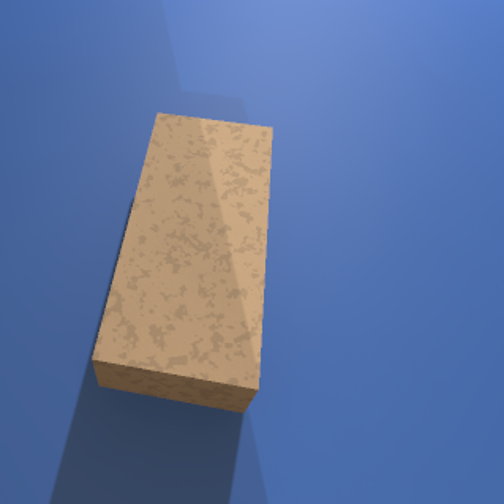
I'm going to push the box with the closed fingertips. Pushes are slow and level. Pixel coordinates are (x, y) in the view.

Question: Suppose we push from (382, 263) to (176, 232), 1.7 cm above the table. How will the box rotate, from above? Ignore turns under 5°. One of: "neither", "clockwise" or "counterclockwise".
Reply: neither
